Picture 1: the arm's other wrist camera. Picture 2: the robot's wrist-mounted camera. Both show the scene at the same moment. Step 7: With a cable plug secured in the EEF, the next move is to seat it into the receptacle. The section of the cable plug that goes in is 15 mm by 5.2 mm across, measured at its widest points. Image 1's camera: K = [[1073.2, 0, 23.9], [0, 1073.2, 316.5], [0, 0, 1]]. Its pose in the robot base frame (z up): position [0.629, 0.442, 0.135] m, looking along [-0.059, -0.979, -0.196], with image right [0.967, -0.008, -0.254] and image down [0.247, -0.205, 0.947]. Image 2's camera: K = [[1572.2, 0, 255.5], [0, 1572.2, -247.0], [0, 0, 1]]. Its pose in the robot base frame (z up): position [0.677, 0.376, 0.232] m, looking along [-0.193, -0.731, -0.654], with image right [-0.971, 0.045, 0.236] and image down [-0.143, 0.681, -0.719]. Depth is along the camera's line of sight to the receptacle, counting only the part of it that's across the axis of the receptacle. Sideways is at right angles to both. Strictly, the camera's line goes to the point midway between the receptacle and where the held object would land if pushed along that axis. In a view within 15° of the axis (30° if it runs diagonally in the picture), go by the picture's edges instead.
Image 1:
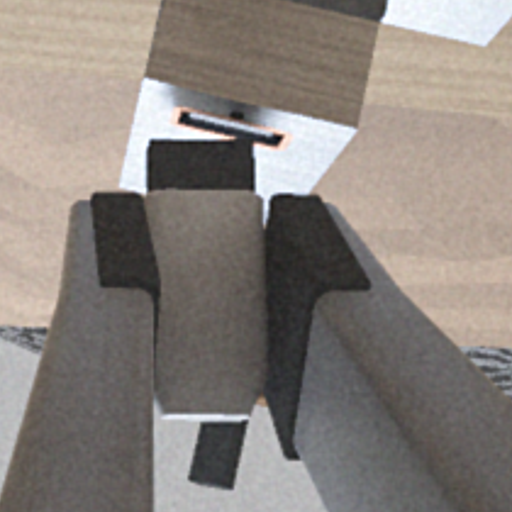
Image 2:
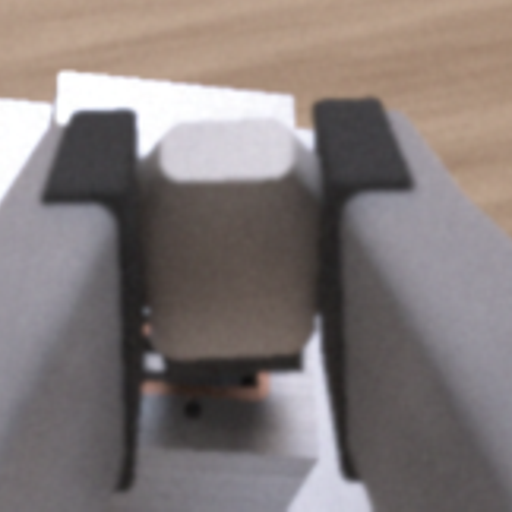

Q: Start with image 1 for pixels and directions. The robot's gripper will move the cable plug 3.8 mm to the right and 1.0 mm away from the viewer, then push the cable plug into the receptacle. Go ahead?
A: No. Tilt the cable plug's rear end 14 degrees to the left, pivoting on its leading end. Then make that move, and push it straight in.

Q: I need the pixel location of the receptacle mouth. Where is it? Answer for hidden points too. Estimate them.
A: (230, 129)

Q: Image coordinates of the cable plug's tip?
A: (199, 144)

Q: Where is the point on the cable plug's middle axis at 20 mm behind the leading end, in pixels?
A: (202, 280)

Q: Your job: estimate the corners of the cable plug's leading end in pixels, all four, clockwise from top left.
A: (148, 137), (255, 138), (248, 151), (144, 150)

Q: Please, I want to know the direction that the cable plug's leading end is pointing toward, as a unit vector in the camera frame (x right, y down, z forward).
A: [0.01, -0.98, 0.20]

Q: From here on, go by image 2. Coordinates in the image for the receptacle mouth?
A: (191, 360)

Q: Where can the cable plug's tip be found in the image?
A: (233, 353)

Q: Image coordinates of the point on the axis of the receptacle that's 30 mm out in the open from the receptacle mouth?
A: (256, 215)

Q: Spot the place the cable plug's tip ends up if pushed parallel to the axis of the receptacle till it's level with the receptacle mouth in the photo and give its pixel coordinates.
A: (225, 369)

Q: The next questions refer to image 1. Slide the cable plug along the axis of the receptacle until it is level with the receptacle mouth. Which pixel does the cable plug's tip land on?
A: (204, 121)

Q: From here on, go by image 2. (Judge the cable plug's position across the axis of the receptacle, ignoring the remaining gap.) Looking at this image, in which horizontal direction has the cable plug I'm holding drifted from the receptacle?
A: To the right.

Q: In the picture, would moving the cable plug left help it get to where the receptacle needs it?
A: Yes

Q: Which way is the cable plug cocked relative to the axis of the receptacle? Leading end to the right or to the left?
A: Right

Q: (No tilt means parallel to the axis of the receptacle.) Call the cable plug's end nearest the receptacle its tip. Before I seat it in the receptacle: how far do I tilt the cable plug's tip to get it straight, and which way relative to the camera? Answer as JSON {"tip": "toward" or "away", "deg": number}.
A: {"tip": "toward", "deg": 6}
